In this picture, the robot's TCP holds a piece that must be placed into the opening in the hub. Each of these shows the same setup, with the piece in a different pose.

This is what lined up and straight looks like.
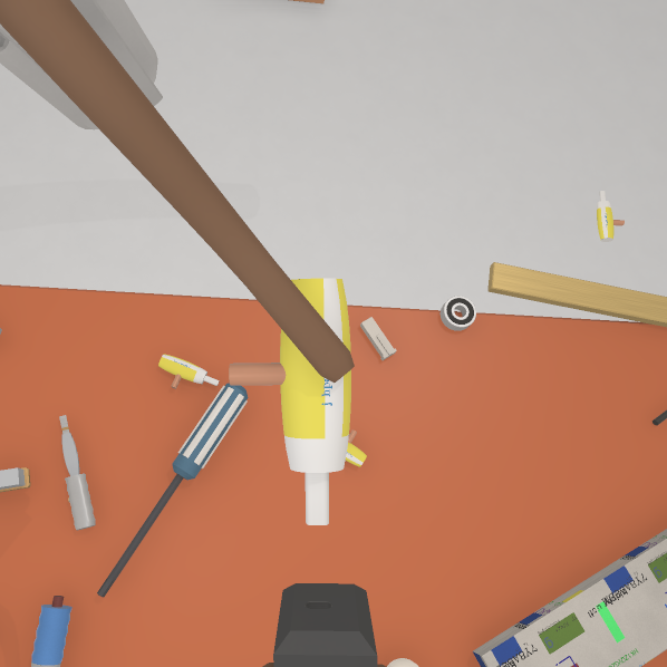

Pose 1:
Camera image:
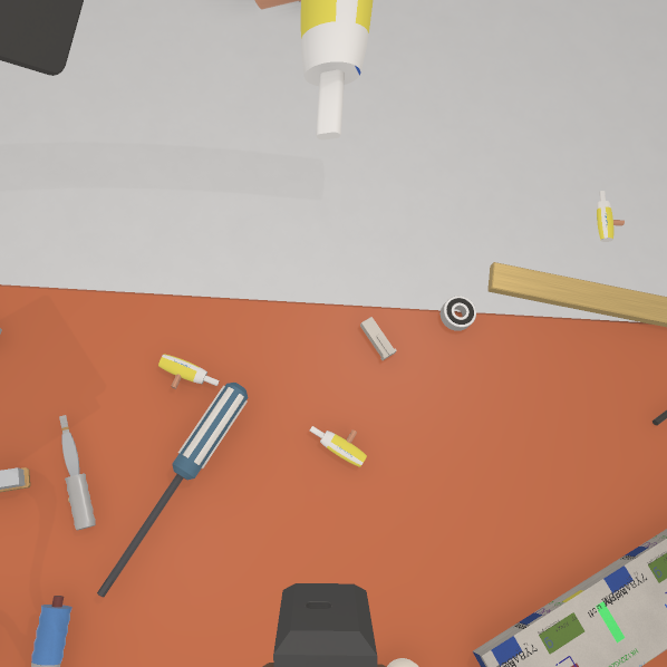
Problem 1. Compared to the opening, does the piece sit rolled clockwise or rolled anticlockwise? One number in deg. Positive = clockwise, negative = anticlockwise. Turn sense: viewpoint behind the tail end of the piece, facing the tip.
20

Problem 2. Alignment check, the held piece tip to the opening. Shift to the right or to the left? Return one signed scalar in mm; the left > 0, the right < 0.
2.2

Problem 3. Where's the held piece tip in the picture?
(328, 136)

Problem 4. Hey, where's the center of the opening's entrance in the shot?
(318, 604)

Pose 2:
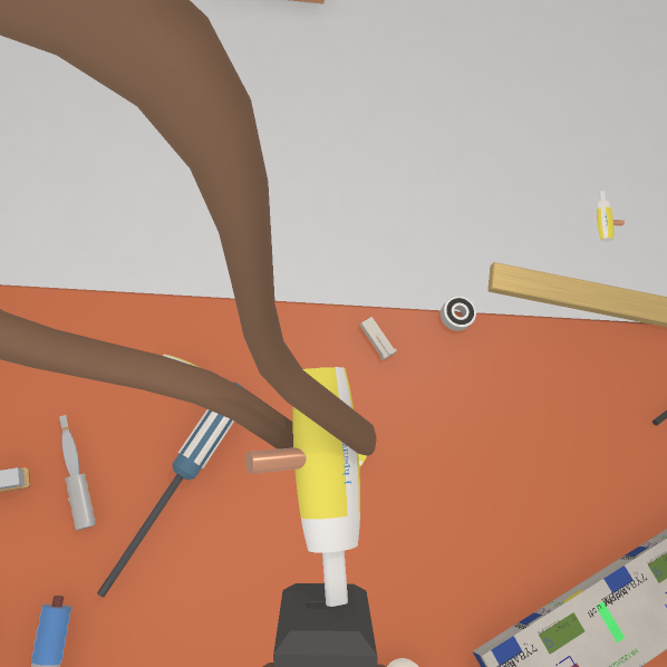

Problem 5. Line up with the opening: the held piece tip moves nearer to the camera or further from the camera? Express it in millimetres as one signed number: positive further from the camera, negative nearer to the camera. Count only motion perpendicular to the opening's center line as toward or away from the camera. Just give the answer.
0.1

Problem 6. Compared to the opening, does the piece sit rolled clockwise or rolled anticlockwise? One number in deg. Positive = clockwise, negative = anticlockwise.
-24

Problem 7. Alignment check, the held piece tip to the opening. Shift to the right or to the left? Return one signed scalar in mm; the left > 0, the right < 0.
2.9

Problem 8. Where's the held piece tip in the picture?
(337, 603)

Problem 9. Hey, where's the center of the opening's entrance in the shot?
(318, 604)

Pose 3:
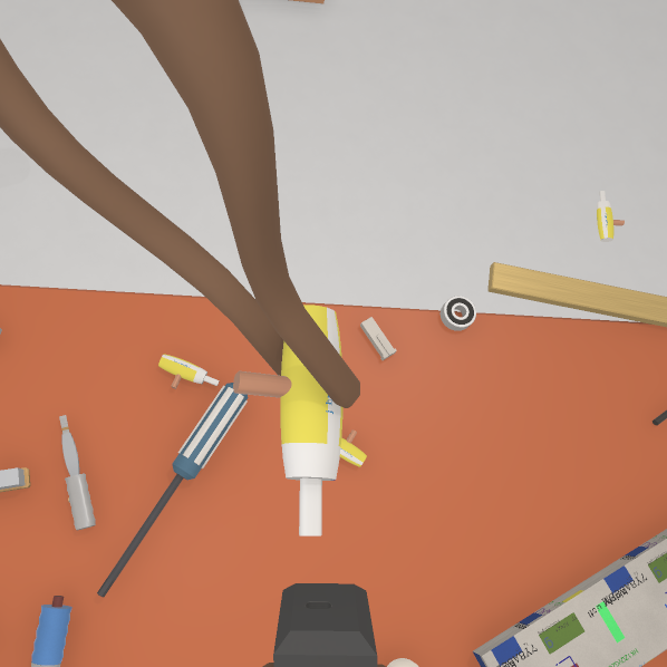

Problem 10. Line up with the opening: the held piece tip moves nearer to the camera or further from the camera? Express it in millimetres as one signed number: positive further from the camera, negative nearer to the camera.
0.1

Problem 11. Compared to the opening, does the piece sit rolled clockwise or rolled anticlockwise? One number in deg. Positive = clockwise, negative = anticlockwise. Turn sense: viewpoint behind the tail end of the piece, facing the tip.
-23

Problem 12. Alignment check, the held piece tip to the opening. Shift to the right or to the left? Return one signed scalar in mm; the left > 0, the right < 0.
-1.1

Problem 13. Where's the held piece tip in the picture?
(310, 535)

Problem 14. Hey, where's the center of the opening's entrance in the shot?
(318, 604)
